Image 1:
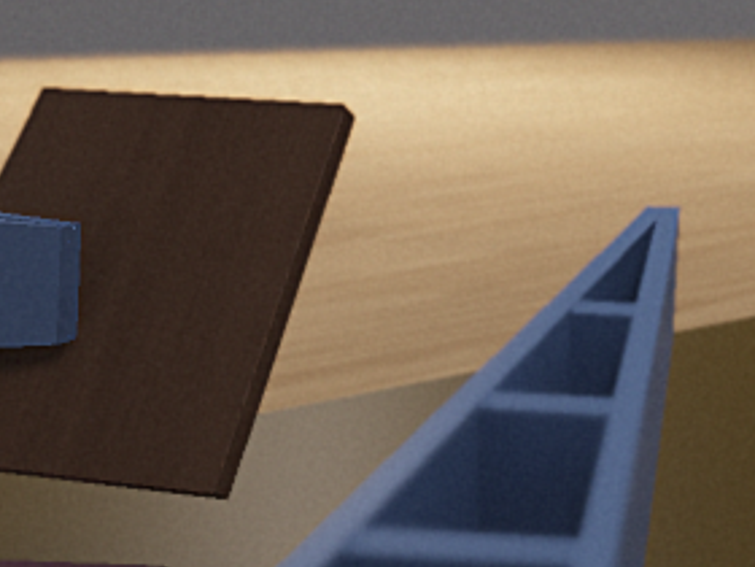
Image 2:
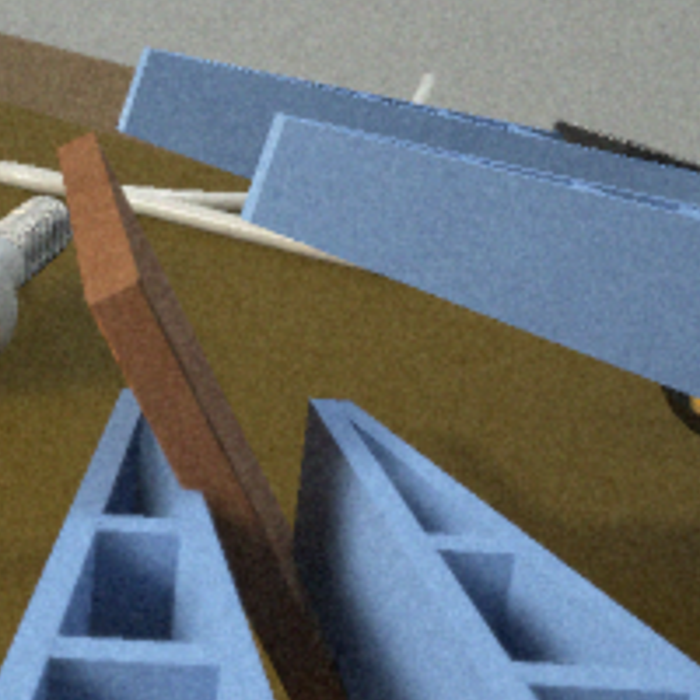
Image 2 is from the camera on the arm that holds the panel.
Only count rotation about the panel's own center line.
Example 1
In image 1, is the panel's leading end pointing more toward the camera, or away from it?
Toward

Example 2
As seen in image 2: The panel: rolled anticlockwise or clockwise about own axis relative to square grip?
Anticlockwise
